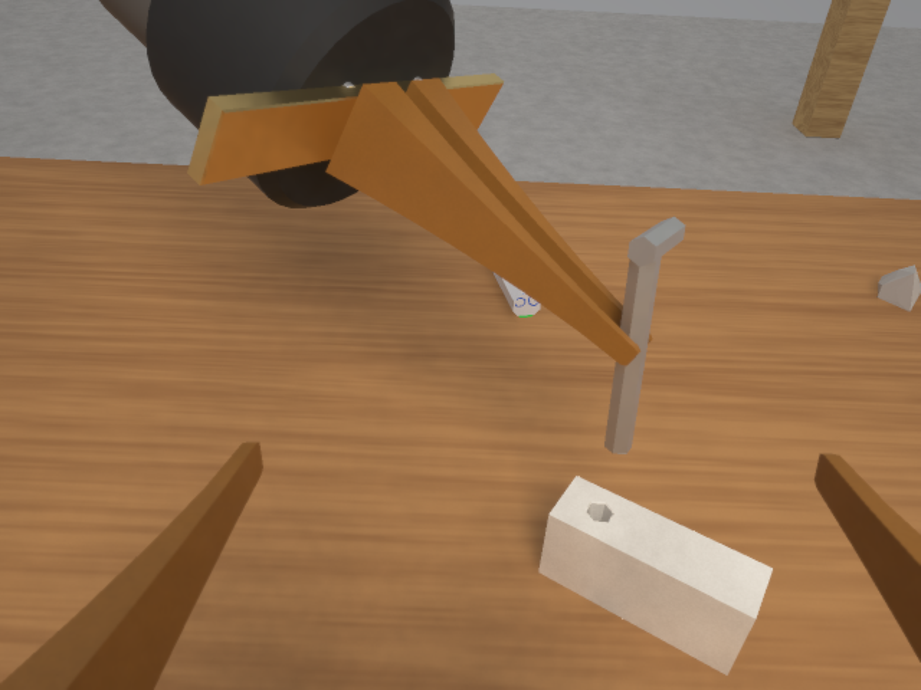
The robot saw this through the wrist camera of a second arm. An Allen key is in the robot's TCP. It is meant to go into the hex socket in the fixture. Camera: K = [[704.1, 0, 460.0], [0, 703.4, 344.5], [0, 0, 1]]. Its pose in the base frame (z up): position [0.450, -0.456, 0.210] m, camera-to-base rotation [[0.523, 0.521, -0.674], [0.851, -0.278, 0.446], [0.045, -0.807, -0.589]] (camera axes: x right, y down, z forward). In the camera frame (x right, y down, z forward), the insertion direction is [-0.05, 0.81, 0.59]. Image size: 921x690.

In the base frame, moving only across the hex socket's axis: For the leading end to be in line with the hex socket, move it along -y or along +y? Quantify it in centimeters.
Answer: 0.0 cm
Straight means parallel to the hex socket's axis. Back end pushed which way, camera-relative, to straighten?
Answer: Toward the camera.
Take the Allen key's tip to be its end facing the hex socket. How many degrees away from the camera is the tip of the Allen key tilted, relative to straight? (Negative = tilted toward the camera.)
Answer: -10.4°
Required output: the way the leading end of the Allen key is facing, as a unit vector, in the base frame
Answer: [0.17, -0.09, -0.98]
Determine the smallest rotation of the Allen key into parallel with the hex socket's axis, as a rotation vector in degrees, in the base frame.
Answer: [5, 10, 0]
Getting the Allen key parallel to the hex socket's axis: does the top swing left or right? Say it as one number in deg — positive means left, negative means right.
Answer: -4.5
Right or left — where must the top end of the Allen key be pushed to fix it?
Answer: It must be pushed to the right.
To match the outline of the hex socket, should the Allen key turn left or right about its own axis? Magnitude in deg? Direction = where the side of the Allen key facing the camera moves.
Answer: 0.0 degrees
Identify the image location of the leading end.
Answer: (617, 448)
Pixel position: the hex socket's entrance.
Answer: (599, 511)
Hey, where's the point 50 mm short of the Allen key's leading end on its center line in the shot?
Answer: (640, 294)
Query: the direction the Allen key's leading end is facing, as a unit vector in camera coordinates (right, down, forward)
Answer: [-0.03, 0.91, 0.42]
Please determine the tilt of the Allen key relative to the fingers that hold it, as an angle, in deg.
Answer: 59.3 degrees
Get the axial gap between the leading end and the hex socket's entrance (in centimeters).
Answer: 3.0 cm
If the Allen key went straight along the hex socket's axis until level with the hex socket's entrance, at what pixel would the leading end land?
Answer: (601, 512)
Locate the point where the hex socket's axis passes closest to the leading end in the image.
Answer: (615, 446)
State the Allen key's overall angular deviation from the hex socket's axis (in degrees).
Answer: 11.3 degrees
